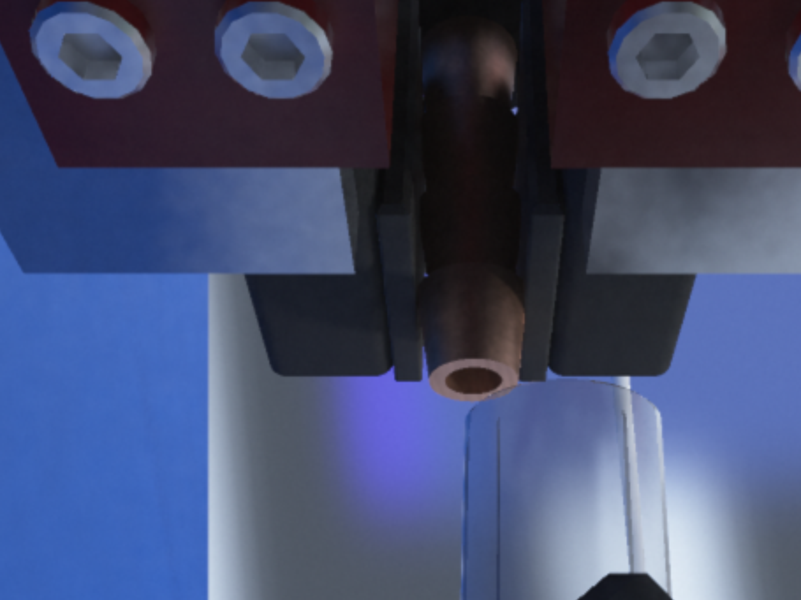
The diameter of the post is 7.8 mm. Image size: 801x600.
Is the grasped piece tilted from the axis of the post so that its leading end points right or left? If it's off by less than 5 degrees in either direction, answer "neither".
neither
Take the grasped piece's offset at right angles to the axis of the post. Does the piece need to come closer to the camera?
No.
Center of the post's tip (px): [473, 381]
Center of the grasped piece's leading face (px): [561, 422]
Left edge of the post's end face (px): [429, 382]
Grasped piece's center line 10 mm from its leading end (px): [565, 571]
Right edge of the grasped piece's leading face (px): [660, 421]
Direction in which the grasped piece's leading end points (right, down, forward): [0.02, -0.92, 0.39]
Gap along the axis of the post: 0.4 cm
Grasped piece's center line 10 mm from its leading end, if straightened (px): [570, 571]
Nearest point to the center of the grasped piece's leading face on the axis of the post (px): [474, 440]
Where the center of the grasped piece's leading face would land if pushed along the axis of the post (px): [558, 361]
